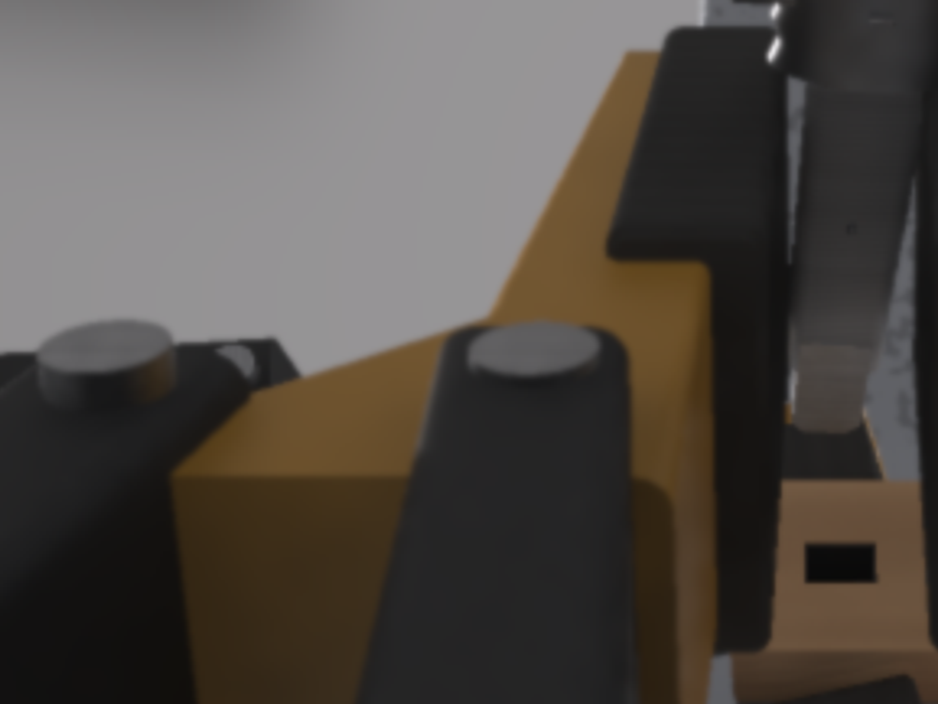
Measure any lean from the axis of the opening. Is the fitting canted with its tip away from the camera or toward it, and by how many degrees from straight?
Tip toward the camera, 2°
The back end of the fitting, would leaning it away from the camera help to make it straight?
No
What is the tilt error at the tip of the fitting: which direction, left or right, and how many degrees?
Left, 5°
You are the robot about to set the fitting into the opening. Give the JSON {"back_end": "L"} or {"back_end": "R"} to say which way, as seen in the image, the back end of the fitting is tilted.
{"back_end": "R"}
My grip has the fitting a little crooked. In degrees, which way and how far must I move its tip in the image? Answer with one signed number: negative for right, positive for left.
-5°
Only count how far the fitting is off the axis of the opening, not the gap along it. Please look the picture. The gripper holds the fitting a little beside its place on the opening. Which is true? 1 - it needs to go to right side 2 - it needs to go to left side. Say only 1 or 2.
1
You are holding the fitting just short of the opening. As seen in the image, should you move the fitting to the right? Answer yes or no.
Yes
